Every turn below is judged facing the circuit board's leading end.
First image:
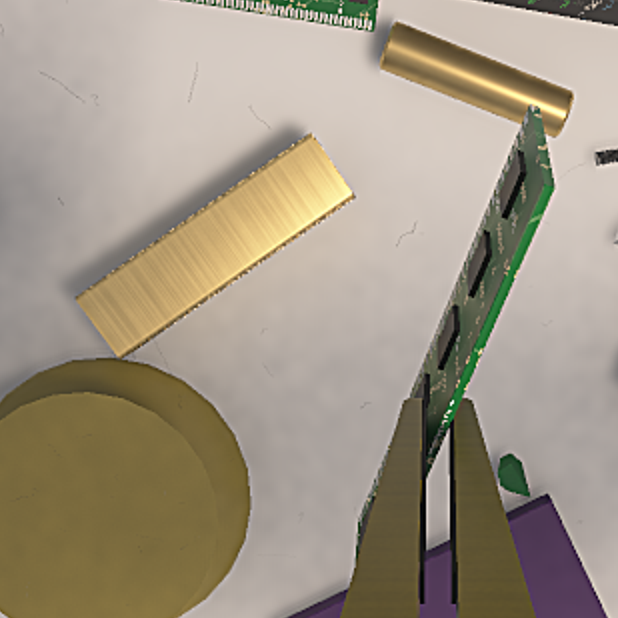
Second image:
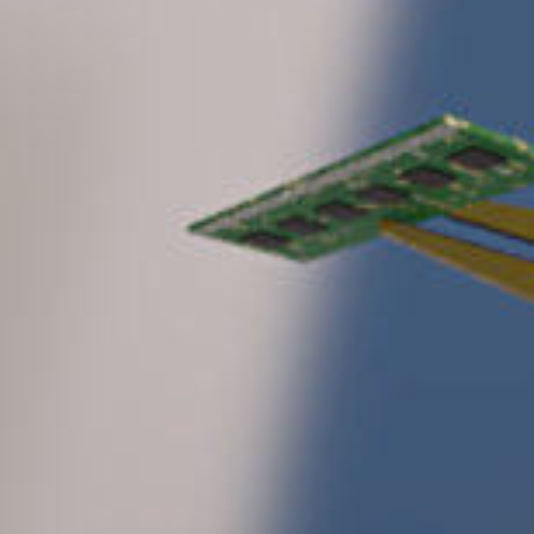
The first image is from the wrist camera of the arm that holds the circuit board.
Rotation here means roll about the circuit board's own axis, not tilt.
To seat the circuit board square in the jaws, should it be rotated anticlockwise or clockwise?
clockwise

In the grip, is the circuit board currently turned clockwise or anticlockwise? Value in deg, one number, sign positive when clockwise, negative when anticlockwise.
-19.7
